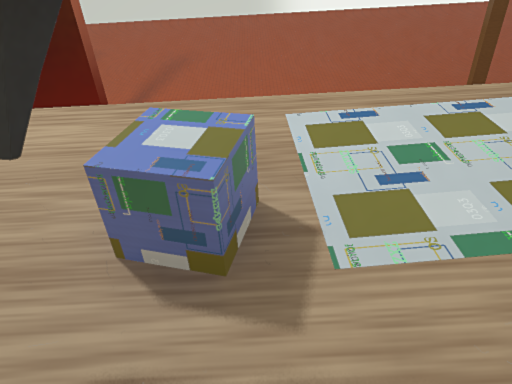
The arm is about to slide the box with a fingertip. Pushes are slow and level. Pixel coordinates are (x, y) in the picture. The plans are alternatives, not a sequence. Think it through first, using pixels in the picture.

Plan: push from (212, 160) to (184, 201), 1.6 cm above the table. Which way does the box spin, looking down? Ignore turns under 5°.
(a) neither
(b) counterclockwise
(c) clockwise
Center of mass: (185, 185)
Looking along the push, its line passes 0.6 cm right of the center of mass.
Pushing on the right turns it counterclockwise.
Answer: b

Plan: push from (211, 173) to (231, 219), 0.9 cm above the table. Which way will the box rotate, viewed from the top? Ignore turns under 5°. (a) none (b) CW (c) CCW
Center of mass: (185, 185)
Looking along the push, its line passes 2.4 cm left of the center of mass.
Pushing on the left turns it clockwise.
Answer: b

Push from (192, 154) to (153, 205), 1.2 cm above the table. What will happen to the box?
Center of mass: (185, 185)
Looking along the push, its line passes 2.8 cm right of the center of mass.
Pushing on the right turns it counterclockwise.
Answer: It slides, and turns counterclockwise by about 25° (seen from above).

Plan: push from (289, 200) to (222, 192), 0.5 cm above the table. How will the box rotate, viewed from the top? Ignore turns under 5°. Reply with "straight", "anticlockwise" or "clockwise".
Center of mass: (185, 185)
Looking along the push, its line passes 3.4 cm right of the center of mass.
Pushing on the right turns it counterclockwise.
Answer: anticlockwise
